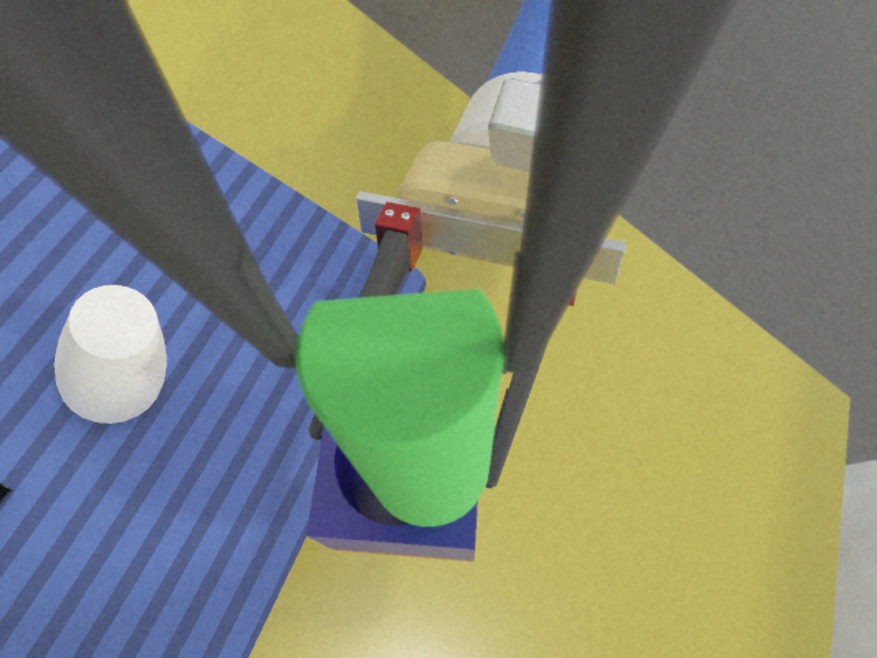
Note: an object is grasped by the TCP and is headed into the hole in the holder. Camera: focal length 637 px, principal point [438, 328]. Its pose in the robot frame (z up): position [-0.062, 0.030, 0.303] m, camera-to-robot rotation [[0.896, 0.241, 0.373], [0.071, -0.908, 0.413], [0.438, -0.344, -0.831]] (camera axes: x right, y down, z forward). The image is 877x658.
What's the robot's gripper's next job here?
Twist the object 8° clockwise, as seen from its rear end. Shift the object 10.5 mm left and 2.9 mm up in the image. Then push it straight in.
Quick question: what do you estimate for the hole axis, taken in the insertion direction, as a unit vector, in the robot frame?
[0.48, 0.00, -0.88]
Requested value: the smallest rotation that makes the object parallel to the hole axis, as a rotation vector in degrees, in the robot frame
[0, 0, 0]
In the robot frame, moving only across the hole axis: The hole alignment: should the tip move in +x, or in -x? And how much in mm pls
-x, 9.4 mm
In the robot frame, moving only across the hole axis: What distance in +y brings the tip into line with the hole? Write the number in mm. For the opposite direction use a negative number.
2.2
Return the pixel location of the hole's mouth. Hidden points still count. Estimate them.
[399, 458]
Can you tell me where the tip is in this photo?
[429, 465]
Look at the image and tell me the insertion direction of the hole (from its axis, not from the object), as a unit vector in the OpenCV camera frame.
[0.04, 0.42, 0.91]
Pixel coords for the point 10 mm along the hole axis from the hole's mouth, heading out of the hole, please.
[396, 451]
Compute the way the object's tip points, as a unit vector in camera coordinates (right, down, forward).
[0.04, 0.42, 0.91]
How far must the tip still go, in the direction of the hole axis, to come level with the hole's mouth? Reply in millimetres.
Hard to tell when looking along the axis: roughly 0 to 13 mm. A look from the side would settle it.
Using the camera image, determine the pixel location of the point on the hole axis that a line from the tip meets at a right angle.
[398, 456]
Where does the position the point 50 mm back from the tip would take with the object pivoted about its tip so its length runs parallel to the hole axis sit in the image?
[418, 423]
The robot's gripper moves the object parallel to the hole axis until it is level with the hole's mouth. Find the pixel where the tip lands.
[429, 466]
